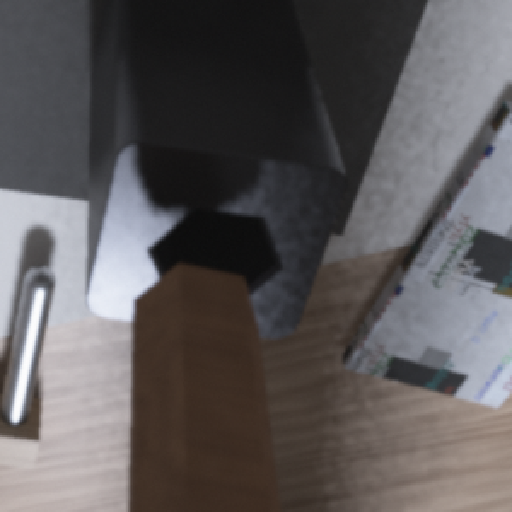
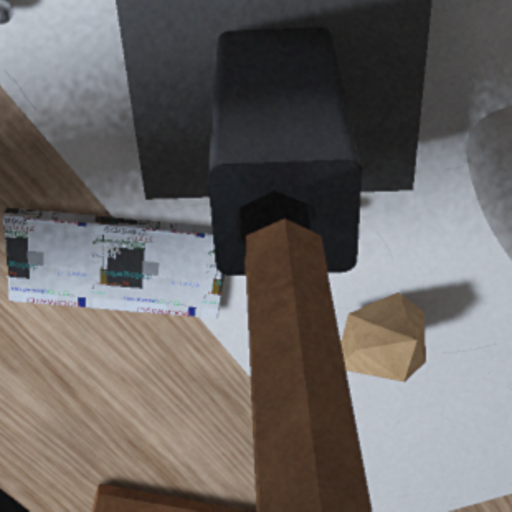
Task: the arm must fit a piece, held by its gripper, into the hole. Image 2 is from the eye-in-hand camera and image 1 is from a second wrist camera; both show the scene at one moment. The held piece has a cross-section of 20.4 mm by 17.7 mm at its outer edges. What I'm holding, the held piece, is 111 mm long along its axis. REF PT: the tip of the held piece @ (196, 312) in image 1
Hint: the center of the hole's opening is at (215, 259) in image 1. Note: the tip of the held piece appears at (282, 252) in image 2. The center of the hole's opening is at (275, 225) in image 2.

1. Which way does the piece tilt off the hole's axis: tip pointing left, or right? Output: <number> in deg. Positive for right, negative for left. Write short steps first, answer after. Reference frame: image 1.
Tip at (196, 312)
30 mm back along its center line: (203, 462)
If it were straight, that would be at (211, 468)
The difference has a component of 6.8 px left
At about 7.46 px/mm, that's 6.8 / 7.46 = 0.9 mm
Its tail end leans asin(0.9 / 30) = 2° that way, so its tip points right
Answer: 2
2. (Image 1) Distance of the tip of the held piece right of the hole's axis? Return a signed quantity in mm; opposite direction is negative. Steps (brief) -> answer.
Tip at (196, 312), hole at (215, 259)
Gap along the axis ≈ 15.2 mm
Pushed straight in, it lands at (189, 250)
Its miss has a component of 24.3 px left
Scale that way ≈ 5.94 px/mm
Offset = 24.3 / 5.94 = 4.1 mm
Answer: -4.1
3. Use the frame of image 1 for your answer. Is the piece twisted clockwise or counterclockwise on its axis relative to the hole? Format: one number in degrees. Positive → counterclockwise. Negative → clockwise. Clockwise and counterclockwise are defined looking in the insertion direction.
-4
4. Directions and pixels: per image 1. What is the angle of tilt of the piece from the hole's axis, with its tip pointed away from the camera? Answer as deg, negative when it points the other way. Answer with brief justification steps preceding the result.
If it were straight, the piece would be seen about 43° from end-on
It's seen about 41° from end-on
Its tail end leans 43 - 41 = 2° towards the camera, so its tip points away from the camera
Answer: 2
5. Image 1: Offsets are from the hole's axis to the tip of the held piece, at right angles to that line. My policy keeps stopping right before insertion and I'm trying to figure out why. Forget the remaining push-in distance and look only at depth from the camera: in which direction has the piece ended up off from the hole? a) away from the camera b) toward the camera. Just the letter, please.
b
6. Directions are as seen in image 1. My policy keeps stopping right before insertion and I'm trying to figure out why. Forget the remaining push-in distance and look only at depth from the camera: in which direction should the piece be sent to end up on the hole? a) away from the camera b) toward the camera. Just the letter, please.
a
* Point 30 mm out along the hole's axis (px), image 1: (232, 393)
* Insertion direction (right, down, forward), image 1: [0.01, -0.54, 0.84]
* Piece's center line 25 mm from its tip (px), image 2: (291, 331)
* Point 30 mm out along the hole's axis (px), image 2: (280, 313)
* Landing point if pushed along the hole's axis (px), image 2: (280, 211)
